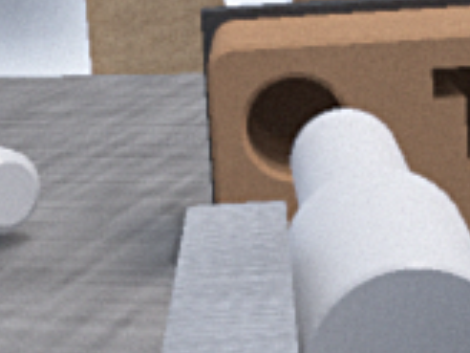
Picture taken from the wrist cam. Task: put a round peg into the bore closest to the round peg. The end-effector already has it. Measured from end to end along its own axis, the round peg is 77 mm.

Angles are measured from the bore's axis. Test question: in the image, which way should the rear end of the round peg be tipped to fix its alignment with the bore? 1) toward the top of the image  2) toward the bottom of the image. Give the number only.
1
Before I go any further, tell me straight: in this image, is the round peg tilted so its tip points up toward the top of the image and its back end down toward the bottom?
Yes
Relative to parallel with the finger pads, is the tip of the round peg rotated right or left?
left
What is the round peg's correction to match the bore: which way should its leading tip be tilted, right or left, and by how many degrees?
Right, 2.2 degrees
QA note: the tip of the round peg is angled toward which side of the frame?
Left
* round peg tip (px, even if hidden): (343, 158)
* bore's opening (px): (295, 127)
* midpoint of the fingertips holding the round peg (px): (389, 269)
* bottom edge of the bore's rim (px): (295, 176)
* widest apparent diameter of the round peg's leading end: 81 px
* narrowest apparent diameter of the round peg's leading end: 77 px
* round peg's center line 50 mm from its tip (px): (383, 276)
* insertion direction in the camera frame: [0.01, -0.13, 0.99]
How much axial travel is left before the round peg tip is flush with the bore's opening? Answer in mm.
Can't tell exactly when looking along the axis: about 6 to 32 mm. A look from the side would help.
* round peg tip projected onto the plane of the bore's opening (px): (334, 124)
